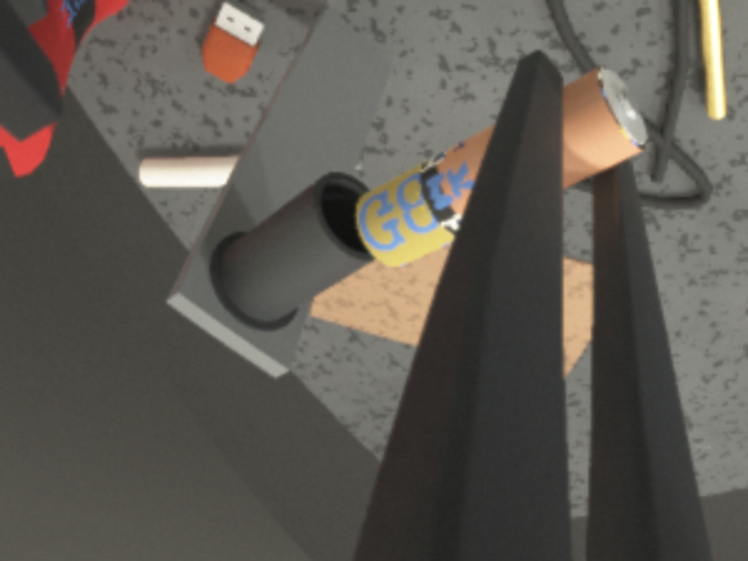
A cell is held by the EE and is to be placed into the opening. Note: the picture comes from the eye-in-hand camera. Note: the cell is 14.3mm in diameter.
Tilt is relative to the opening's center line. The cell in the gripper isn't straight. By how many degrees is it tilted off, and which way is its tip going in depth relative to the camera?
3°, tip toward the camera

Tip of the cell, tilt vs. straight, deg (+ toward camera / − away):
3°

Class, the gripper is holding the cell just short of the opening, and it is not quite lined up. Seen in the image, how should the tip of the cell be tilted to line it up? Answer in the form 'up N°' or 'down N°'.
down 5°

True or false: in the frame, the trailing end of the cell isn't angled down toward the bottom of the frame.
False

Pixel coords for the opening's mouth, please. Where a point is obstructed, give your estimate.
(352, 215)

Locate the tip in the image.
(382, 230)

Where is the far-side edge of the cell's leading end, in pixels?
(400, 217)

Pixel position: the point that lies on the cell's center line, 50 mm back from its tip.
(625, 106)

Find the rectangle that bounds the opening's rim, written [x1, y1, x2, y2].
[320, 179, 383, 252]

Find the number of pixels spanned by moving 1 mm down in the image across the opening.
5.6

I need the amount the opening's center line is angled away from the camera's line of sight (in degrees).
50°

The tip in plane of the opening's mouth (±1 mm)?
No

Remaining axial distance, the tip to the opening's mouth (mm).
4 mm

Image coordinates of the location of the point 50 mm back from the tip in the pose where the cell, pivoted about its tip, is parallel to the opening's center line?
(605, 83)

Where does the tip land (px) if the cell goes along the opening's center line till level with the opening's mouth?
(368, 239)
